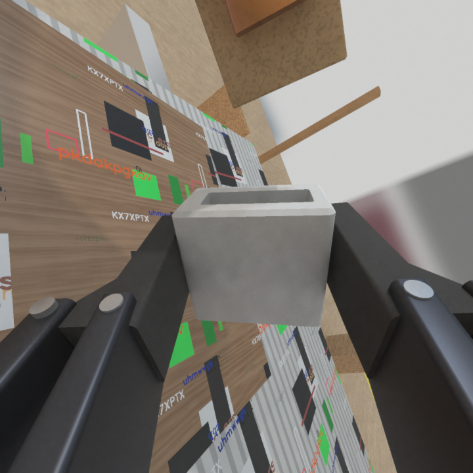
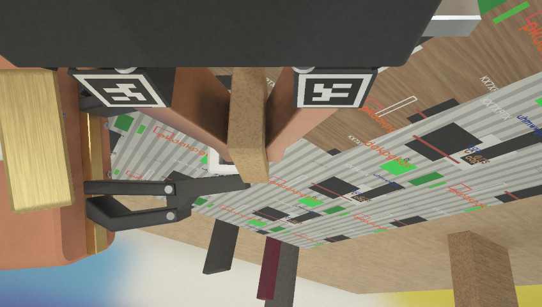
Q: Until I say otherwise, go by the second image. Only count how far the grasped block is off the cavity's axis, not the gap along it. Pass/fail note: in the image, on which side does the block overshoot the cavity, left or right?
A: Right
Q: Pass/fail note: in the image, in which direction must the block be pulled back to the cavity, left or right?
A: Left
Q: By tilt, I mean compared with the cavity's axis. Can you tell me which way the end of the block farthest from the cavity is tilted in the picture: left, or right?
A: Left
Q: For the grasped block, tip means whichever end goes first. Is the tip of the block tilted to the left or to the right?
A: The tip is tilted to the right.
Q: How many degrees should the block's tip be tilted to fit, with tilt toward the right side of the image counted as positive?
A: -4°
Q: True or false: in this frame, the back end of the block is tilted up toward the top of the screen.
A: True
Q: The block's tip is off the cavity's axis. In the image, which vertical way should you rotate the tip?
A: Up
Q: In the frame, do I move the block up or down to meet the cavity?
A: up
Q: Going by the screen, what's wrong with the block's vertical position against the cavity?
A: It's low
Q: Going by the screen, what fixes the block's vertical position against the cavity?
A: Bring it higher
